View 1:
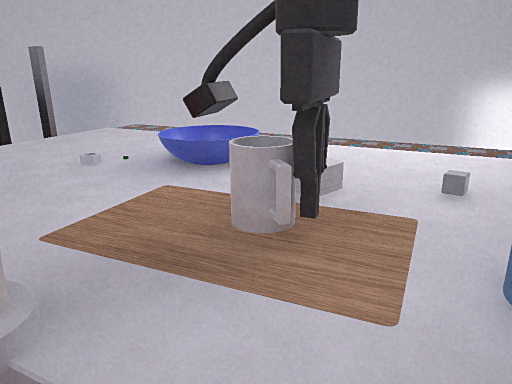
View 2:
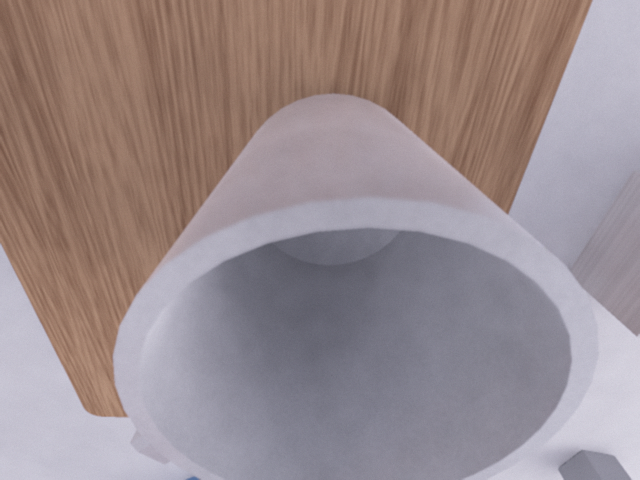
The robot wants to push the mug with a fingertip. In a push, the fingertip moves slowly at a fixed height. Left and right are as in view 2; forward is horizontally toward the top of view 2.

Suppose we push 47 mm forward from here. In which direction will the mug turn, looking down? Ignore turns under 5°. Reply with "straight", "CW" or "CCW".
straight

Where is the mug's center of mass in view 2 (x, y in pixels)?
[319, 254]
